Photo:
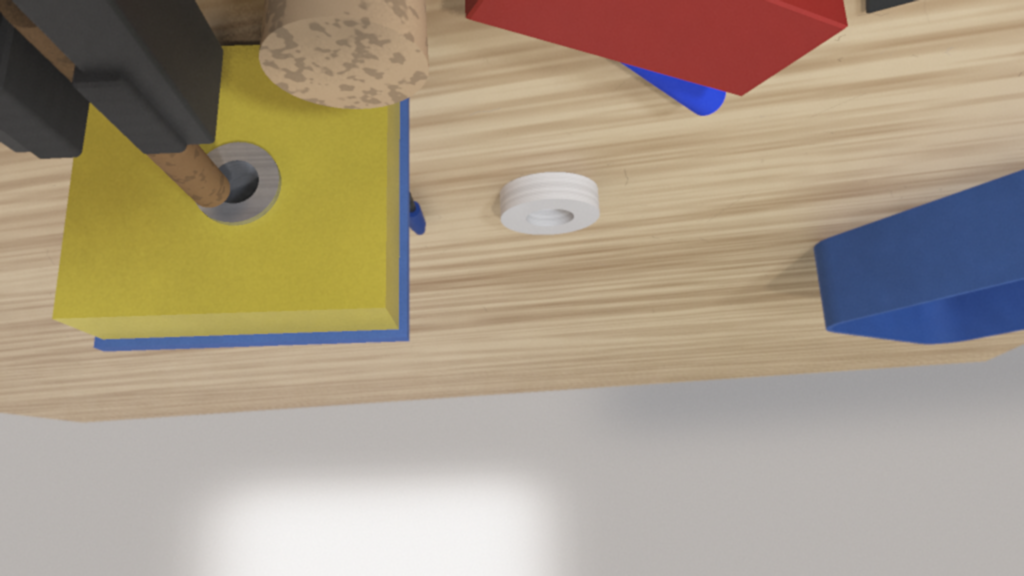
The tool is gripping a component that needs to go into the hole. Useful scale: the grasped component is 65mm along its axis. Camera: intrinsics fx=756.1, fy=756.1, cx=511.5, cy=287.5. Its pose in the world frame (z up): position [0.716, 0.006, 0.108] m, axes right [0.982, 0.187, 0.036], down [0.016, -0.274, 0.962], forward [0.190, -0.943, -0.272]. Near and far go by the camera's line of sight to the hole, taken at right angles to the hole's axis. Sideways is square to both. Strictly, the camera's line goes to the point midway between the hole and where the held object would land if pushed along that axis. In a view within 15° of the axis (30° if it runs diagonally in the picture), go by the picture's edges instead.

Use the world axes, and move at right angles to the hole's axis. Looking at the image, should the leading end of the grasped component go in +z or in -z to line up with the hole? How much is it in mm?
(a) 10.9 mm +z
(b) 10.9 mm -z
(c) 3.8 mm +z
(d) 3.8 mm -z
d

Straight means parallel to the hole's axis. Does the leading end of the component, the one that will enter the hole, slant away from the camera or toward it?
away

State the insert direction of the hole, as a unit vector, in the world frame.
[0.18, -0.98, 0.00]

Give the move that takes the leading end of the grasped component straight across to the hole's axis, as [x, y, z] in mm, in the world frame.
[3.1, 0.6, -3.8]

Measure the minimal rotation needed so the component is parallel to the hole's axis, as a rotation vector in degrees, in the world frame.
[-2, 0, 2]

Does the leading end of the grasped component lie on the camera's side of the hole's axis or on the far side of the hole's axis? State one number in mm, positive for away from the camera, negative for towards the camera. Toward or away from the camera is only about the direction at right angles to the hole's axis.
-0.8
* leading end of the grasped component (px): (210, 189)
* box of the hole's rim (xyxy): [211, 160, 258, 203]
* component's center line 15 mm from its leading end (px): (183, 160)
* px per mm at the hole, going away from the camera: 4.3
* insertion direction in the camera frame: [-0.01, 0.27, 0.96]
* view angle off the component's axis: 27 degrees
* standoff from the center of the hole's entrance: 4.9 mm
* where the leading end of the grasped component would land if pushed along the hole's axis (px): (219, 198)
